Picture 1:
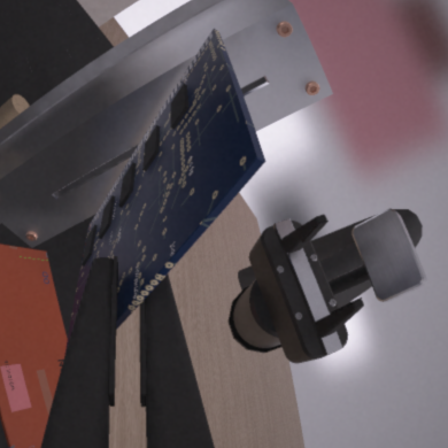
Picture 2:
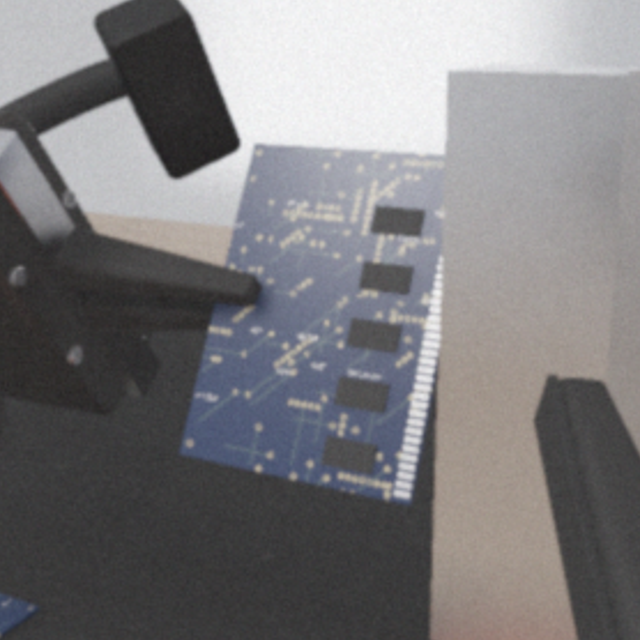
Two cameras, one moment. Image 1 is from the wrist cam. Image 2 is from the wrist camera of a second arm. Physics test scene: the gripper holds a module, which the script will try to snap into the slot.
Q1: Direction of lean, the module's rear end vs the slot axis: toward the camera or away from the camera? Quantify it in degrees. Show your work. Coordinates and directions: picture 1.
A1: Leading end at (142, 142)
50 mm back along its center line: (131, 268)
If it were straight, that would be at (138, 272)
The difference has a component of 3.7 px toward the camera
At about 2.95 px/mm, that's 3.7 / 2.95 = 1.3 mm
Its rear end leans asin(1.3 / 50) = 1° that way, so its leading end points away from the camera
Answer: toward, 1 degree
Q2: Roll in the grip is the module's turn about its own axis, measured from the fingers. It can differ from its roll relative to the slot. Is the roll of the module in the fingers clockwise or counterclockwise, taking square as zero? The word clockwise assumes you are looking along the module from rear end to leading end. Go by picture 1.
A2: clockwise
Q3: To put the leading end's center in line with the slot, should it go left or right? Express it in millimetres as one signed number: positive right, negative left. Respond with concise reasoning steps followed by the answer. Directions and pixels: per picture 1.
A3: Leading end at (142, 142), slot at (149, 141)
Gap along the axis ≈ 5.0 mm
Pushed straight in, it lands at (143, 133)
Its miss has a component of 7.0 px left
Scale that way ≈ 3.17 px/mm
Offset = 7.0 / 3.17 = 2.2 mm
Answer: 2.2
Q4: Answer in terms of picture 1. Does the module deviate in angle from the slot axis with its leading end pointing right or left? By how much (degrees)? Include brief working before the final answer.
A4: Leading end at (142, 142)
50 mm back along its center line: (131, 268)
If it were straight, that would be at (138, 272)
The difference has a component of 6.4 px left
At about 4.7 px/mm, that's 6.4 / 4.7 = 1.4 mm
Its rear end leans asin(1.4 / 50) = 2° that way, so its leading end points right
Answer: right, 2 degrees
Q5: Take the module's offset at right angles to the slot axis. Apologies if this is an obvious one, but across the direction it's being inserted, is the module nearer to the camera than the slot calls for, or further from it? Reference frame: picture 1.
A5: nearer
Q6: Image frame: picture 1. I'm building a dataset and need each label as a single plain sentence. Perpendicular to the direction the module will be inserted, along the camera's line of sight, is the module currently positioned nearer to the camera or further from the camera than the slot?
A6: It is positioned nearer to the camera.
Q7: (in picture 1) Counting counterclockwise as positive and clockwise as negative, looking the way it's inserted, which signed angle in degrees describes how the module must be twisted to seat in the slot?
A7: -28°
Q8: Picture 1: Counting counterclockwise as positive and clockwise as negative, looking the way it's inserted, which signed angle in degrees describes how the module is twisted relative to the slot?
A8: 28°
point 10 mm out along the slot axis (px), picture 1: (149, 160)
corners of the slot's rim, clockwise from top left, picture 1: (56, 193), (260, 79), (262, 84), (60, 196)
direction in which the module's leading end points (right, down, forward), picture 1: [0.01, -0.67, 0.74]
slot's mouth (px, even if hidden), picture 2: (461, 332)
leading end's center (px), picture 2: (445, 325)
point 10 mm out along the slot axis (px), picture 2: (419, 327)
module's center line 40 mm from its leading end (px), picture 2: (292, 304)
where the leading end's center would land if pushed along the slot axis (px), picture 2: (466, 328)
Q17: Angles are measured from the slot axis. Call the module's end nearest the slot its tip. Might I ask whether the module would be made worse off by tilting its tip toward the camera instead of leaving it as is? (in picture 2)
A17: Yes
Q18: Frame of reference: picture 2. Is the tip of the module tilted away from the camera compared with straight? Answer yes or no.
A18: no
